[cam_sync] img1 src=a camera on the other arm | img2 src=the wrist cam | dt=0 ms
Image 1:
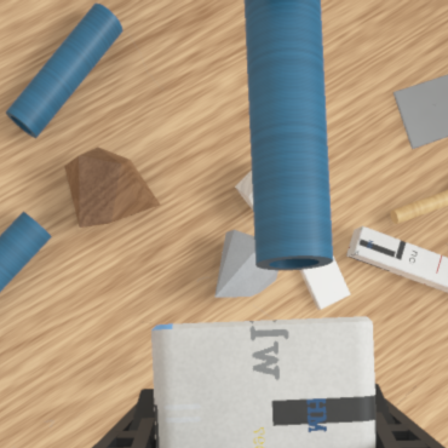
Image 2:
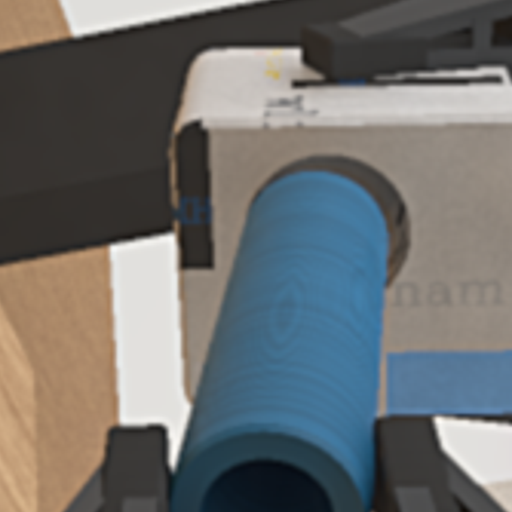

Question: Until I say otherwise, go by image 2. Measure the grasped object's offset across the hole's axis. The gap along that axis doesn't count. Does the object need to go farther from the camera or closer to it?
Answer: Farther from the camera, by 4 mm.

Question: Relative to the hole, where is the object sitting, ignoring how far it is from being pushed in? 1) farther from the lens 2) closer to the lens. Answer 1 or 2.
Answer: 2

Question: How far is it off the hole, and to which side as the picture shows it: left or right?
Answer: 2 mm to the left

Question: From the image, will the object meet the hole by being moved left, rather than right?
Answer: No

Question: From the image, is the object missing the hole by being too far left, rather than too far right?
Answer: Yes

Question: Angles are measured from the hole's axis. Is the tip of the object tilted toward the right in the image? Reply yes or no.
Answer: yes

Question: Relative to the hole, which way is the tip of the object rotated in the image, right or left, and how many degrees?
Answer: Right, 3 degrees

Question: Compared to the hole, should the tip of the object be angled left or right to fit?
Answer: Left.
